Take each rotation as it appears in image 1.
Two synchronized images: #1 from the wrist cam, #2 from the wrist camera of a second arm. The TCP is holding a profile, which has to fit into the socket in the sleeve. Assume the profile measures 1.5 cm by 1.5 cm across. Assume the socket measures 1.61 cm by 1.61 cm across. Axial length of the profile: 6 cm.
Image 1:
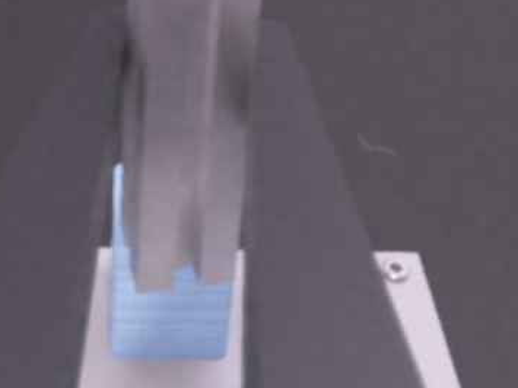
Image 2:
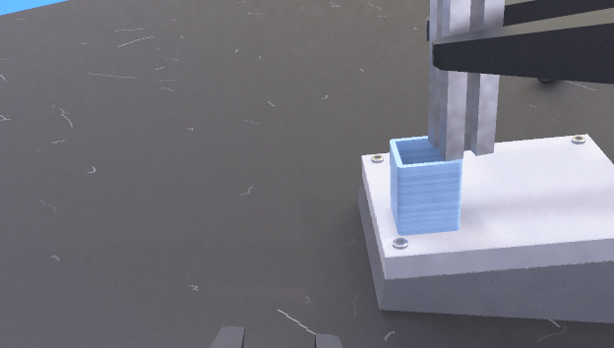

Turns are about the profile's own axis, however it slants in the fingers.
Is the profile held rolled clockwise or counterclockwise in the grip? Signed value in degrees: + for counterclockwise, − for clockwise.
15.3
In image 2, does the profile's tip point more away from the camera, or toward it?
Away
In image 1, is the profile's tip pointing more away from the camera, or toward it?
Away
